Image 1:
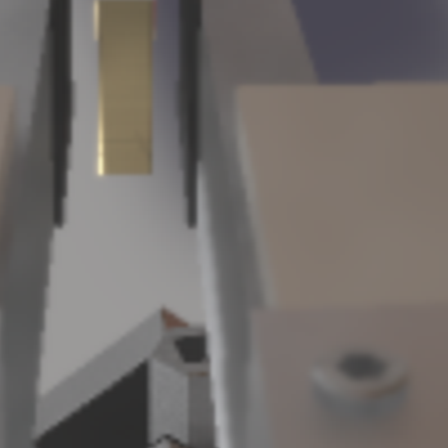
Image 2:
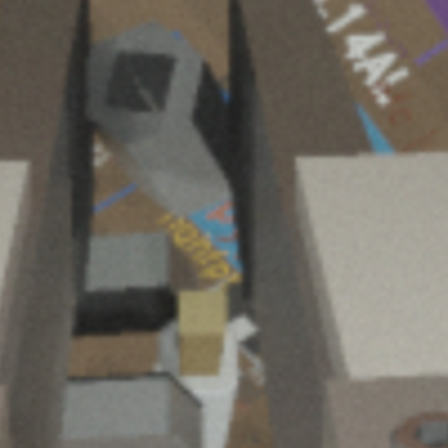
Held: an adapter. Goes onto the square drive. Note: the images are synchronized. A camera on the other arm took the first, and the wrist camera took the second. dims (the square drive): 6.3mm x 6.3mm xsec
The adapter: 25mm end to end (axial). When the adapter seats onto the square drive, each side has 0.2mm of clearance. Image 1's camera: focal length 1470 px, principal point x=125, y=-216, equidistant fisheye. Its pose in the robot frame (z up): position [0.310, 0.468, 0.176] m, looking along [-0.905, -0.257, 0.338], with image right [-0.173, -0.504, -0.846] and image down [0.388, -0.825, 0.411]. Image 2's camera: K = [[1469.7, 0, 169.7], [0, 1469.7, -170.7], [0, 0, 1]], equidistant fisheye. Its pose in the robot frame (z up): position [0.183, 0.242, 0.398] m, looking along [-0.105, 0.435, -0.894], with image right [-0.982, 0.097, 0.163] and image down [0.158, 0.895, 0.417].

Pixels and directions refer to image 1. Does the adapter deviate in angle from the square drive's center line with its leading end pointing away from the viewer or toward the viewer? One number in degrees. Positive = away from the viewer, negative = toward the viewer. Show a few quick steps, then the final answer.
Leading end at x=202, y=347
10 mm back along its center line: x=201, y=408
If it were straight, that would be at x=200, y=397
The difference has a component of 12.0 px toward the viewer
At about 5.22 px/mm, that's 12.0 / 5.22 = 2.3 mm
Its rear end leans asin(2.3 / 10) = 13° that way, so its leading end points away from the viewer
Answer: 13
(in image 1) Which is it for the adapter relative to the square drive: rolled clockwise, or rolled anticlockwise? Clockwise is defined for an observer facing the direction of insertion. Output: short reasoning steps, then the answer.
Across its leading end, its midline runs from x=152, y=354 to x=251, y=340
Matched to the square drive, that would run from x=151, y=348 to x=253, y=346
So it's rolled about 13° clockwise
Answer: clockwise
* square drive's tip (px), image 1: x=125, y=159
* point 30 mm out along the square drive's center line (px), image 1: x=125, y=333
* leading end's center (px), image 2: x=191, y=163
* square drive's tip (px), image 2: x=202, y=312
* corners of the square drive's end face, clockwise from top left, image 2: x=178, y=290, x=225, y=289, x=226, y=333, x=179, y=334
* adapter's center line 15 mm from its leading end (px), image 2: x=161, y=116
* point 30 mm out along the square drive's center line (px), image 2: x=207, y=247
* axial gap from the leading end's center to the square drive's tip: 31.2 mm
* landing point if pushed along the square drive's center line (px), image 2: x=188, y=241
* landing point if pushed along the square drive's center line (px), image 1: x=210, y=167
